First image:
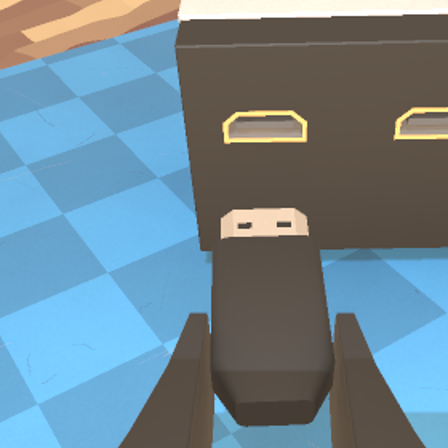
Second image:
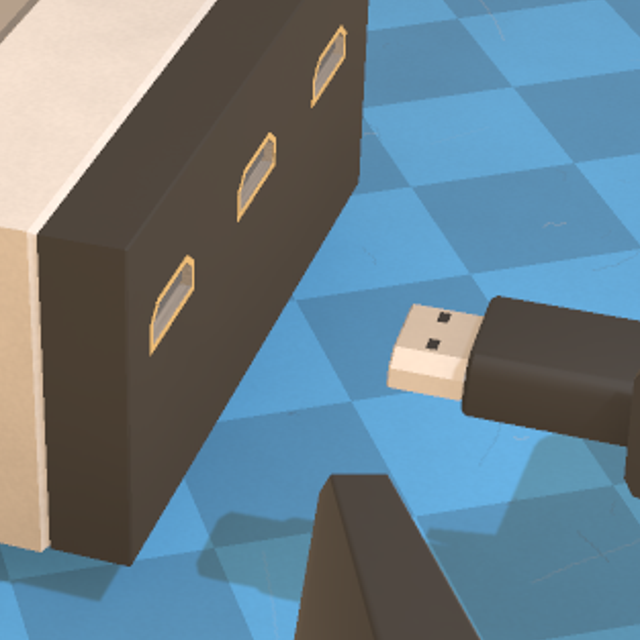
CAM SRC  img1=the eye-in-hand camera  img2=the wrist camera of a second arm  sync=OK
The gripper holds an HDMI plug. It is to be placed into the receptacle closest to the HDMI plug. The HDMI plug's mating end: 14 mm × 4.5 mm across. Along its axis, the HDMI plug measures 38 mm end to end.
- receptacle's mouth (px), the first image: [264, 126]
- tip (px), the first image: [263, 218]
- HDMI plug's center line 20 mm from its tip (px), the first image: [268, 307]
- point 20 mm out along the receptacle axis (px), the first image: [263, 187]
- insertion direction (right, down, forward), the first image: [0.00, -0.72, 0.70]
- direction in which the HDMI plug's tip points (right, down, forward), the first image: [-0.05, -0.74, 0.67]
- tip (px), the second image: [400, 340]
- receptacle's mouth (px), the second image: [172, 299]
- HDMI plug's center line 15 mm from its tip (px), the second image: [527, 363]
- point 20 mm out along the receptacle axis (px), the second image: [329, 327]
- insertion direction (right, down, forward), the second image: [-0.90, -0.21, 0.37]
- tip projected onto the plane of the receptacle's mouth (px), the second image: [172, 298]
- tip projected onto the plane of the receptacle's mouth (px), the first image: [265, 126]
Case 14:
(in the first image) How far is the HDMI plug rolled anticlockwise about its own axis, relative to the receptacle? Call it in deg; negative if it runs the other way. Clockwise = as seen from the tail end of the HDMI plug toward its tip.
-1
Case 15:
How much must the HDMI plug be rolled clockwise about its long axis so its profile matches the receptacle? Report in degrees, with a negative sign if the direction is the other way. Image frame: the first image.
-1
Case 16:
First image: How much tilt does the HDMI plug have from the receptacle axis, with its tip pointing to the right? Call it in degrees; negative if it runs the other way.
-3
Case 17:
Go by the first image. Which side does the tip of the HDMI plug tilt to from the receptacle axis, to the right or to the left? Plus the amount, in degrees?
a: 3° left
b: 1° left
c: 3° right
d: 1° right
a
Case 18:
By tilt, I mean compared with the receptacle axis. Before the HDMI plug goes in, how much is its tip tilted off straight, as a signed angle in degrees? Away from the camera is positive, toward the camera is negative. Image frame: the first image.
-2°
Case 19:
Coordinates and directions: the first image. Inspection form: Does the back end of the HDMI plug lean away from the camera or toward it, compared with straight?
The back end leans 2° away from the camera.
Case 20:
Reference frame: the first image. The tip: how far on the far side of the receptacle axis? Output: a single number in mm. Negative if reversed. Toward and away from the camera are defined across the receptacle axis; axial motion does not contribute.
0
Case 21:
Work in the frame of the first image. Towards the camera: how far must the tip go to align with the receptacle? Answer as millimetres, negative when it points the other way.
0
